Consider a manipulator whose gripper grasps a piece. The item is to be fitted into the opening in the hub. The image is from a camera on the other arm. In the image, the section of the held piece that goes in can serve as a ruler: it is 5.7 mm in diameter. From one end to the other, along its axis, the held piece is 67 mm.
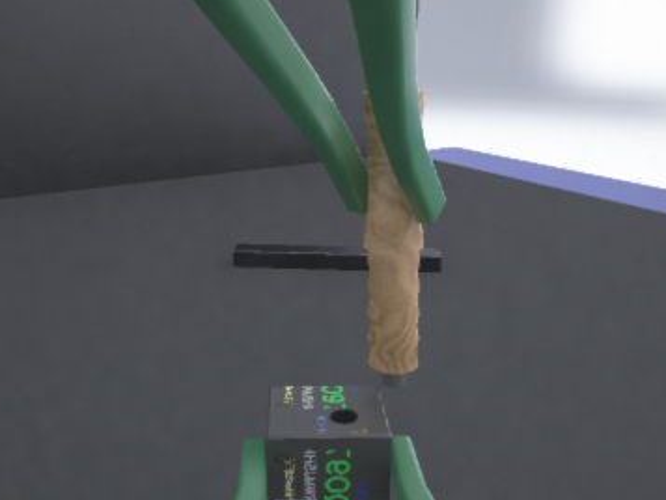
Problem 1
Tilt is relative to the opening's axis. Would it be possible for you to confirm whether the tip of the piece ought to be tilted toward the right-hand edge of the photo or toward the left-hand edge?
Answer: It ought to be tilted toward the left-hand edge.
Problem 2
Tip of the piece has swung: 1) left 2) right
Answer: 2
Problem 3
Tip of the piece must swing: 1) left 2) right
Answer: 1
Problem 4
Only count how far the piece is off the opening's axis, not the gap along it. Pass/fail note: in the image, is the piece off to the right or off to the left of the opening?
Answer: Off to the right
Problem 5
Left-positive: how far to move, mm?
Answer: 10.8 mm
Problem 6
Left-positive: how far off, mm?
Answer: -10.8 mm
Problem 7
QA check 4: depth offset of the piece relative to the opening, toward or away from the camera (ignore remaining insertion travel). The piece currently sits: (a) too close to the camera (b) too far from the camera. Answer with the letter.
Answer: b
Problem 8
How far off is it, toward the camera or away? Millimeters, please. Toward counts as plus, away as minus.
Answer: -15.1 mm
